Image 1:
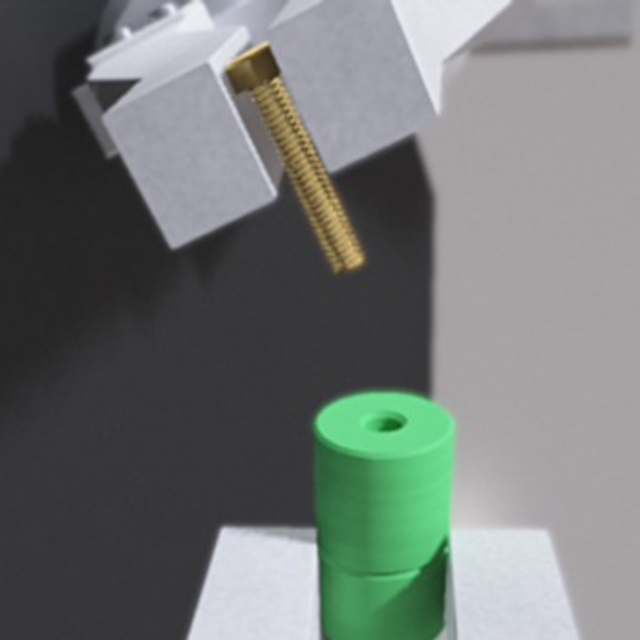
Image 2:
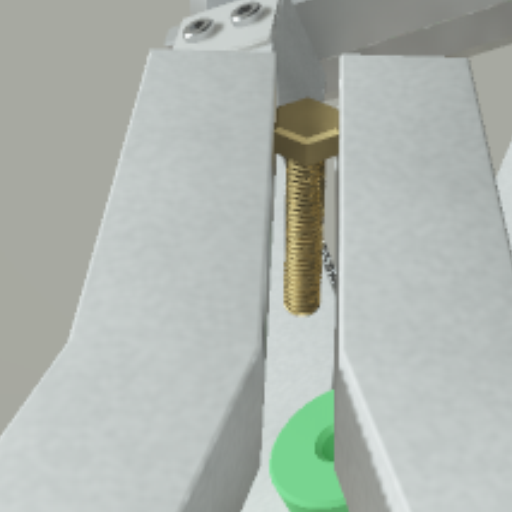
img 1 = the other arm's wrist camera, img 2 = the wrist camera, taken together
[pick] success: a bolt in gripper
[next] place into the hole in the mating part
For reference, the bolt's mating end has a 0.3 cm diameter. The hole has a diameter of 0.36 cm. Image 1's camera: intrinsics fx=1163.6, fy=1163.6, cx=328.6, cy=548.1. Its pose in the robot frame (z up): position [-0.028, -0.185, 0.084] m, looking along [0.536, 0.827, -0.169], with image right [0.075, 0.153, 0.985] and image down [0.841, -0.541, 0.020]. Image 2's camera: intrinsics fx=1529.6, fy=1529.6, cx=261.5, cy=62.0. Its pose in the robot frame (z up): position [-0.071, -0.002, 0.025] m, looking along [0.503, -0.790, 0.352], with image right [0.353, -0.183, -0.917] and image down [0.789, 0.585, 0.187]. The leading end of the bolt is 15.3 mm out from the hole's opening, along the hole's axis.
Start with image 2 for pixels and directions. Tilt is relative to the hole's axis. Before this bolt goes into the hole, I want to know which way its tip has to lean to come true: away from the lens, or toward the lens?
Toward the lens

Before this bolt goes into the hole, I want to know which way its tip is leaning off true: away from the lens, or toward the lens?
Away from the lens

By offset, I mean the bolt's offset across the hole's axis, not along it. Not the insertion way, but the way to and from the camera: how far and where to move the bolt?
1 mm farther from the camera

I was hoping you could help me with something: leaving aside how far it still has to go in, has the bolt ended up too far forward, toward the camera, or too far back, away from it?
forward

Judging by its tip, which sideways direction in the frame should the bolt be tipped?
Right
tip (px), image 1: [349, 265]
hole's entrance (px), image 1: [383, 421]
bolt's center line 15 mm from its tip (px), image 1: [273, 101]
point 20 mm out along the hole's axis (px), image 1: [384, 211]
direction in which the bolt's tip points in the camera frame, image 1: [0.43, 0.80, 0.43]
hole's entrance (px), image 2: [339, 440]
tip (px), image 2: [301, 304]
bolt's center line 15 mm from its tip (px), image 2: [306, 160]
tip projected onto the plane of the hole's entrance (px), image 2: [372, 431]
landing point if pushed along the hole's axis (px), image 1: [351, 422]

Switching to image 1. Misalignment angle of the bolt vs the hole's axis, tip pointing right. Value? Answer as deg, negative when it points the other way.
24
